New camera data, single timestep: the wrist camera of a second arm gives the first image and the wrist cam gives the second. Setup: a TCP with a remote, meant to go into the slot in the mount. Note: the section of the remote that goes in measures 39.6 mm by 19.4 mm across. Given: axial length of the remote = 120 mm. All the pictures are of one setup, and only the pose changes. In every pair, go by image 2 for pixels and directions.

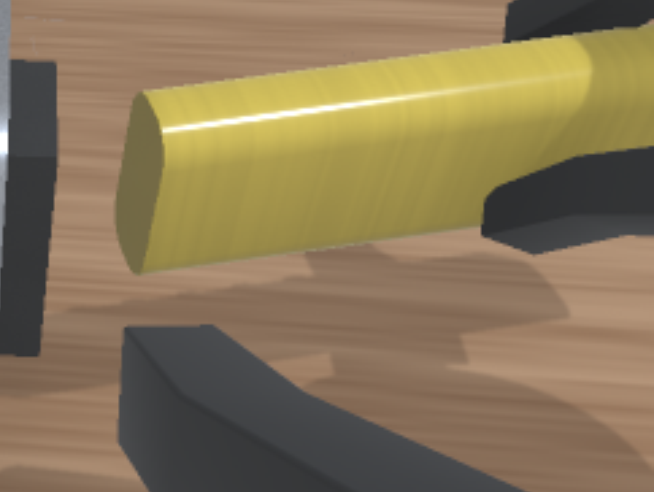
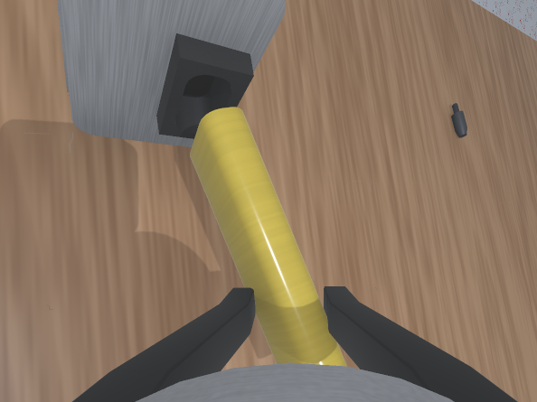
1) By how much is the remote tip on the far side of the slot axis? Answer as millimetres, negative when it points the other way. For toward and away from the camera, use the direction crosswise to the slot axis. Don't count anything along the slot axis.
-4.7
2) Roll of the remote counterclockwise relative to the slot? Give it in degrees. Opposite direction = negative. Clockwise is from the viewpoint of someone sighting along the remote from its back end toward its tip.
+4
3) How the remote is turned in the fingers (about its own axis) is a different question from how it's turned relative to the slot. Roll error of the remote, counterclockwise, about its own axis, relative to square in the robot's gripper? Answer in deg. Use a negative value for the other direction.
-27
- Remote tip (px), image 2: [214, 135]
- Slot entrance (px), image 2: [202, 107]
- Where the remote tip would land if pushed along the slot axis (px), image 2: [209, 100]

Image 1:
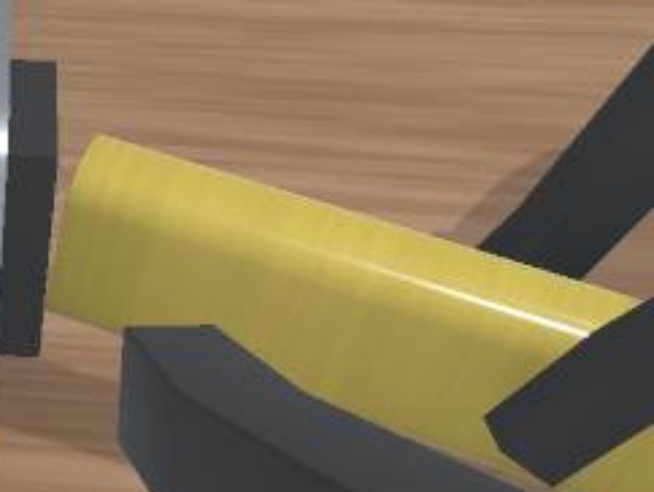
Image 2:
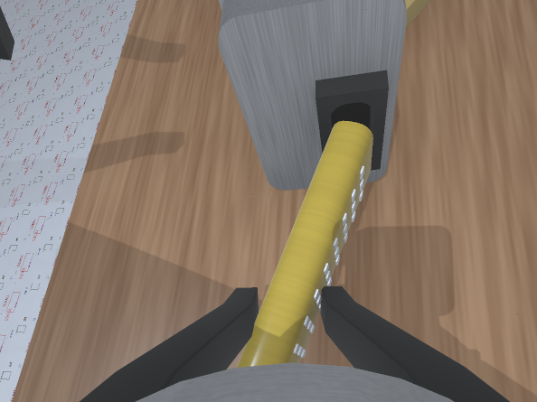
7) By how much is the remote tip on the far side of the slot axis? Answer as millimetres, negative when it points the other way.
+3.2
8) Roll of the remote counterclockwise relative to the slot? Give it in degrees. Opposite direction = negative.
-1
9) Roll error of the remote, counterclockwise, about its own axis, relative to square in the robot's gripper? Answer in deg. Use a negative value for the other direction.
+11
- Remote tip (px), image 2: [352, 150]
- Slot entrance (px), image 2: [351, 137]
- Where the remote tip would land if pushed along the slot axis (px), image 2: [352, 142]

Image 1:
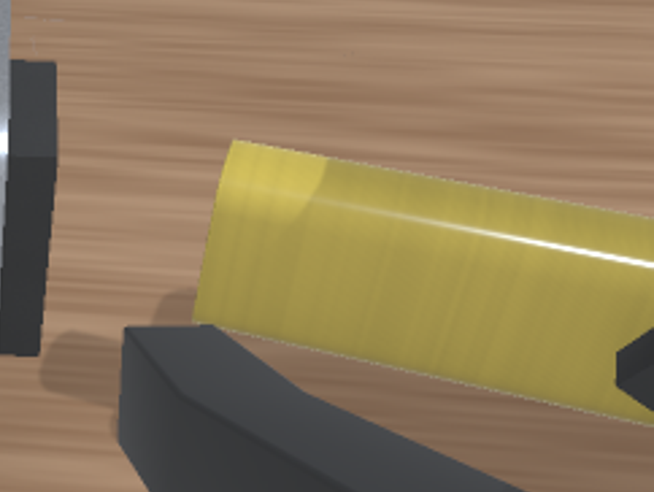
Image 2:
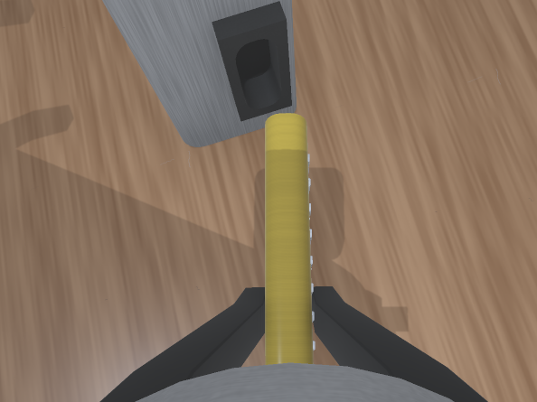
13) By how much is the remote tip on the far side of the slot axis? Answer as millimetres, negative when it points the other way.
+6.8
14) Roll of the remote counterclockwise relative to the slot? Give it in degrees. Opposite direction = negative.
-3
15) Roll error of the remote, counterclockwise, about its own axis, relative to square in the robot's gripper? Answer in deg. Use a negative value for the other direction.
0
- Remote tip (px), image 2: [286, 141]
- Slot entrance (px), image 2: [260, 78]
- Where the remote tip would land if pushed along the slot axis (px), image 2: [267, 86]

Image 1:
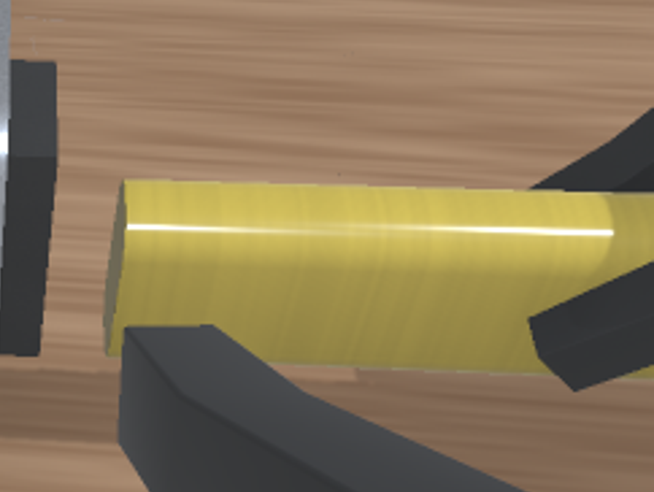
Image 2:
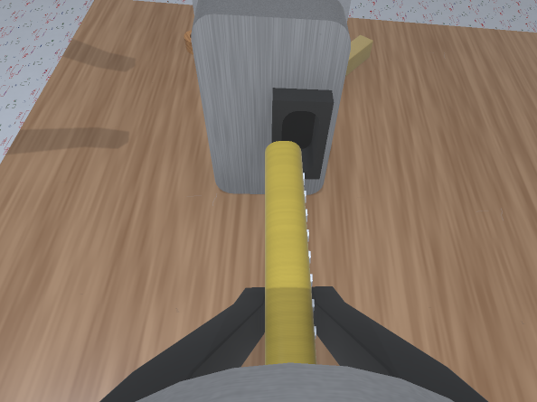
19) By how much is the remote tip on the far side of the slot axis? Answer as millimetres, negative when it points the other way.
+6.1
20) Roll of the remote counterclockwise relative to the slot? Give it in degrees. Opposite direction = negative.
+4
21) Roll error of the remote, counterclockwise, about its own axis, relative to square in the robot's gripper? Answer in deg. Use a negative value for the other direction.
0
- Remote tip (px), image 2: [283, 170]
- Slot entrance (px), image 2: [299, 144]
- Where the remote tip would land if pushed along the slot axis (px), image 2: [283, 154]
